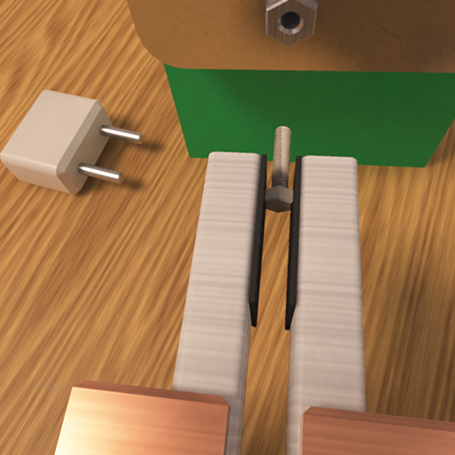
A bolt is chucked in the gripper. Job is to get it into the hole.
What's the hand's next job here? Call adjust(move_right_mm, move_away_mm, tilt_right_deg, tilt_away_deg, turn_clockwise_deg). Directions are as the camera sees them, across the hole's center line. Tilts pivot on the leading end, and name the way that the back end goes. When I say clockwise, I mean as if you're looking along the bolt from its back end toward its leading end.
adjust(0.1, -0.2, 0, 0, 0)
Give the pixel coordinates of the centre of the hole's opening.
[290, 23]
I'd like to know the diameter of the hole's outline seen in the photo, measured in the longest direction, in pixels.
20 px
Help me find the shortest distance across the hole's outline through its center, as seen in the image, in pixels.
17 px
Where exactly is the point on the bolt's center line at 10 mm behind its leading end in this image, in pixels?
[280, 175]
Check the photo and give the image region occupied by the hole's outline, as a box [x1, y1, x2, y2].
[280, 14, 300, 31]
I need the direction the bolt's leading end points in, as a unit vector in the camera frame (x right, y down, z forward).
[0.11, -0.89, 0.43]
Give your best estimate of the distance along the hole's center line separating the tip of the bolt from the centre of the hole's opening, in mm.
30 mm
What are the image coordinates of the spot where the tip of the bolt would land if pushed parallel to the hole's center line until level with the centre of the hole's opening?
[289, 23]
